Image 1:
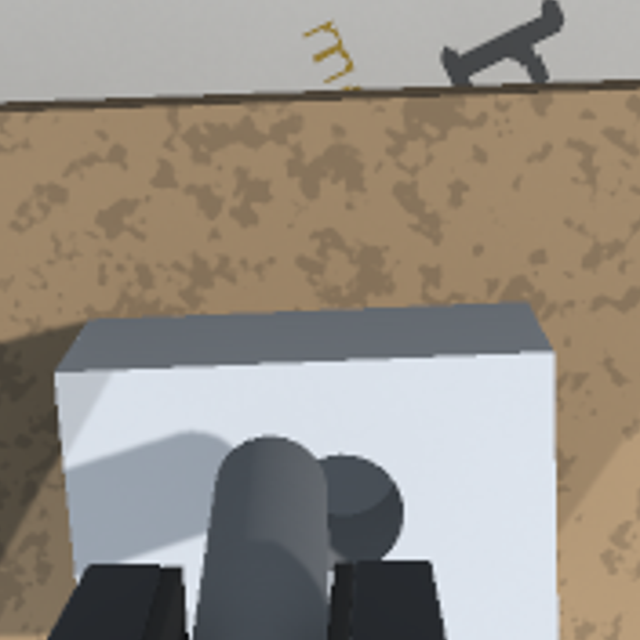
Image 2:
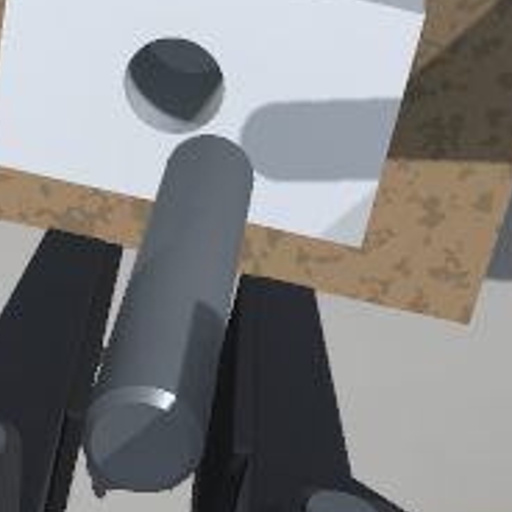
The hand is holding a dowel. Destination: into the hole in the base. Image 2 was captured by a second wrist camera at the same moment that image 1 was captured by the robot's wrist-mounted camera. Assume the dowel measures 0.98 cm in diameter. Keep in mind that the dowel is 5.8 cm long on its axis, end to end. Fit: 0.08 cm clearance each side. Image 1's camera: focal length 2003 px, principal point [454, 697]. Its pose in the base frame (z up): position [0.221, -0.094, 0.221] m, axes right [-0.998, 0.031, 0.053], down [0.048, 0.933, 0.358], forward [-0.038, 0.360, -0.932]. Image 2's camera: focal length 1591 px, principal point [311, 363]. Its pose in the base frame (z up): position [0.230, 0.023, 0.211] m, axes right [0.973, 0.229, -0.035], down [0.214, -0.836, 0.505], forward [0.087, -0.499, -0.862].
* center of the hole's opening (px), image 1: [343, 514]
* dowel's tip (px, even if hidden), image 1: [271, 486]
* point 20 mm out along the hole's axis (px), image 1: [343, 578]
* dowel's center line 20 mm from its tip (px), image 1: [266, 561]
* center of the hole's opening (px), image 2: [174, 86]
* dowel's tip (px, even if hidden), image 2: [210, 173]
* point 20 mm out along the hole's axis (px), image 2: [152, 156]
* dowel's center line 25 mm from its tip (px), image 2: [185, 269]
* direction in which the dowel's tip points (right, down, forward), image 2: [0.04, -0.47, 0.88]
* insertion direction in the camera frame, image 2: [0.03, -0.51, 0.86]
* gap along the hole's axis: 9.1 mm
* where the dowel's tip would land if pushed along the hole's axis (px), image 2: [217, 141]
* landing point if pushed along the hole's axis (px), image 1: [274, 461]
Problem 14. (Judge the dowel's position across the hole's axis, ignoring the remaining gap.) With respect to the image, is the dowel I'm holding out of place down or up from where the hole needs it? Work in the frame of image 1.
up
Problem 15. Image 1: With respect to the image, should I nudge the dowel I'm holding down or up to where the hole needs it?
down
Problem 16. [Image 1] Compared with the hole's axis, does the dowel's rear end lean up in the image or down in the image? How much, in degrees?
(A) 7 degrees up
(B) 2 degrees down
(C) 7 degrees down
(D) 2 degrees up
B
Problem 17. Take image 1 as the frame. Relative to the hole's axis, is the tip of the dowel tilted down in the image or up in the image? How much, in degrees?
2 degrees up
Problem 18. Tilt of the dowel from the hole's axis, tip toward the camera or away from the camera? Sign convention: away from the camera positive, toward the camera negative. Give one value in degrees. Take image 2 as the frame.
2
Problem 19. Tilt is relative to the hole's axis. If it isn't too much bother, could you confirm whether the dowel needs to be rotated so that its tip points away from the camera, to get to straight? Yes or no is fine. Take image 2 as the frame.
No
